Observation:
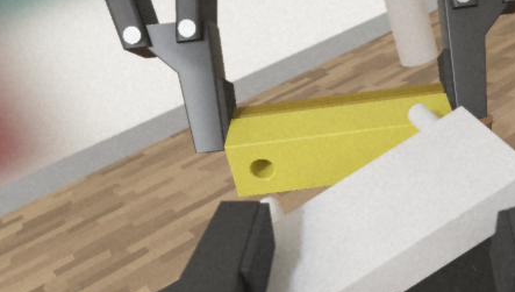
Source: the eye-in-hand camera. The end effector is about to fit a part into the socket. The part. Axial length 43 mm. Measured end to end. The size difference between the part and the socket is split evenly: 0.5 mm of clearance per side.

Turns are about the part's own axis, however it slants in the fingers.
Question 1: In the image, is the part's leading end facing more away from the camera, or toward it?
away

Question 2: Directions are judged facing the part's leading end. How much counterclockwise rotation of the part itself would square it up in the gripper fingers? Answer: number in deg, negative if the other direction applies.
23

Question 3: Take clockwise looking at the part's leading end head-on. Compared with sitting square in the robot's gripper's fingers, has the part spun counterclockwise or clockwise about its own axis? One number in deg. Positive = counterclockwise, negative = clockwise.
-23

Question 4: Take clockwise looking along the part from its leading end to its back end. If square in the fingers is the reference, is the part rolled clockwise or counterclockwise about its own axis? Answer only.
clockwise

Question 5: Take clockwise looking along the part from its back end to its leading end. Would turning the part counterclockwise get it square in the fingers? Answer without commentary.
no
